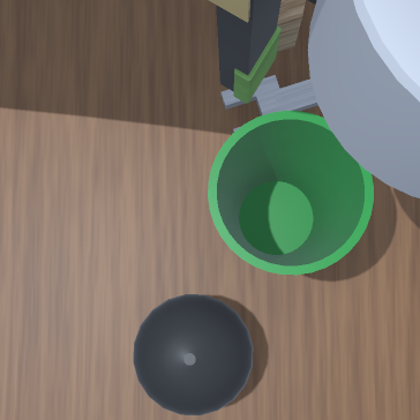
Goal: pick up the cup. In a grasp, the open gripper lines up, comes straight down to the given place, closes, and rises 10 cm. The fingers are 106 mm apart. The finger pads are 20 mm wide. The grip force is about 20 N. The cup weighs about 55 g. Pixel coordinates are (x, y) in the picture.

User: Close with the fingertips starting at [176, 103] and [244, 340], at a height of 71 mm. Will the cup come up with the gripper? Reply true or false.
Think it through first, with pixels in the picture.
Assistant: Way in: clear.
The fingers overlap it by 24 mm from their tips.
They meet a corner or a slope.
That's too steep for friction to hold.
Answer: false
